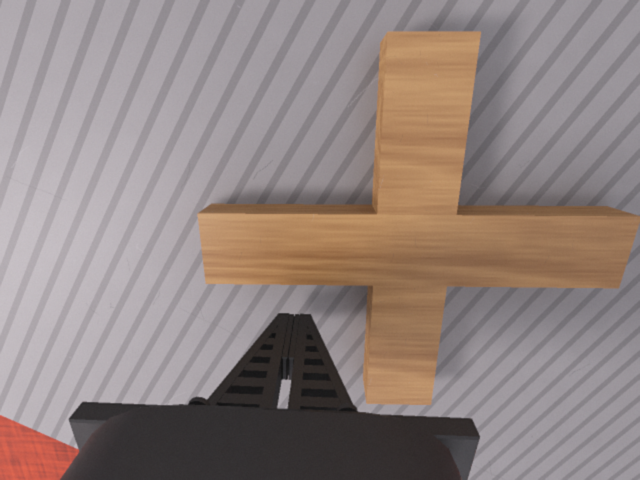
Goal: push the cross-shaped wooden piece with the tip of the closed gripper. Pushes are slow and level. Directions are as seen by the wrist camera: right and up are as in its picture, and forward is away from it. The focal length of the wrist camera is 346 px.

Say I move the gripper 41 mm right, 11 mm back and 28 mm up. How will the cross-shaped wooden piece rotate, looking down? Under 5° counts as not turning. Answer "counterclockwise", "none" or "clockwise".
none

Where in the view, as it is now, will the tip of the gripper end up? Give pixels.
[403, 254]

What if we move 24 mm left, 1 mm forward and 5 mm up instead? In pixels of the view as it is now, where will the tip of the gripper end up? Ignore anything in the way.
[235, 310]

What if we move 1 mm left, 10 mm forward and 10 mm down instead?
[294, 342]

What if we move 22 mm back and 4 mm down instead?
[289, 351]

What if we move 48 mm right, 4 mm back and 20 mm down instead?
[419, 377]
